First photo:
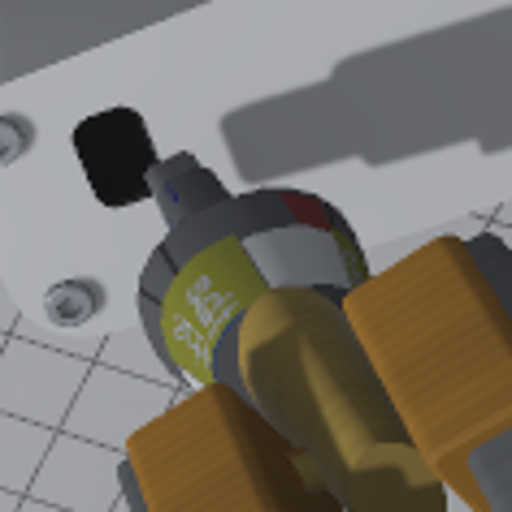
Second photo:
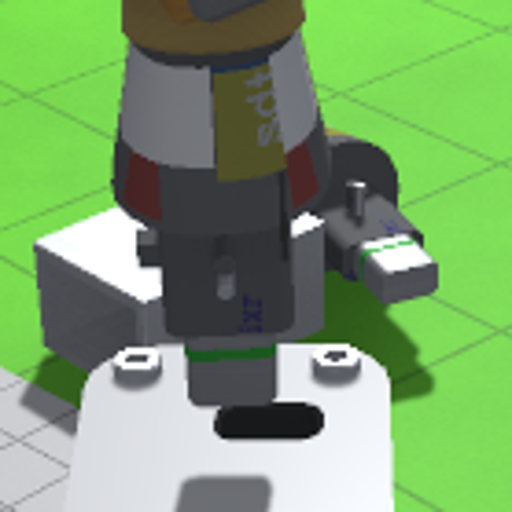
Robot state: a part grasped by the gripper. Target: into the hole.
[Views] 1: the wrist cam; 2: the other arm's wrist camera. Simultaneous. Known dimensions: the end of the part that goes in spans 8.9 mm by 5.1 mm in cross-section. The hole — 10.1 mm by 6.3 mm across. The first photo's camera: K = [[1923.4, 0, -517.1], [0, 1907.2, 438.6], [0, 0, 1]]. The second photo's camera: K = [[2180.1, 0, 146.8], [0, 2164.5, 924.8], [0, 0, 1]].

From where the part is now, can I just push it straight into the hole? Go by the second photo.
Not yet. Swing the part's tail end 10° farther from the camera, pivoting on its leading end. Move the part 3.4 mm right and 4.7 mm farther from the camera. Then push it straight in.
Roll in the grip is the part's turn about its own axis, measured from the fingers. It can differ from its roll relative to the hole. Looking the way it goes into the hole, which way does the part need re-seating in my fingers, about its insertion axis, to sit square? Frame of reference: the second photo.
Counterclockwise
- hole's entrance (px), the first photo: (118, 157)
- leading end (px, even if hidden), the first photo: (181, 192)
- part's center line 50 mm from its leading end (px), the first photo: (345, 423)
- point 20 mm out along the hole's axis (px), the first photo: (130, 242)
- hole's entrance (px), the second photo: (268, 421)
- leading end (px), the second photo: (233, 390)
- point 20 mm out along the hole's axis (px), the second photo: (265, 238)
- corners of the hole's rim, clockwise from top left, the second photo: (220, 406), (318, 404), (318, 437), (217, 438)
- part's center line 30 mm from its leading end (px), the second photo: (218, 120)
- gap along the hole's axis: 6.5 mm
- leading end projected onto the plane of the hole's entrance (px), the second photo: (235, 447)
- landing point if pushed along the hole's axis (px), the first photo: (175, 166)
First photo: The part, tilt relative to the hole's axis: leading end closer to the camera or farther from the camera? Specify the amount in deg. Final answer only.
farther, 1°
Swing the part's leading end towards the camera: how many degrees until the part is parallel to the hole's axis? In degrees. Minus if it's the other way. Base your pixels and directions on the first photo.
1
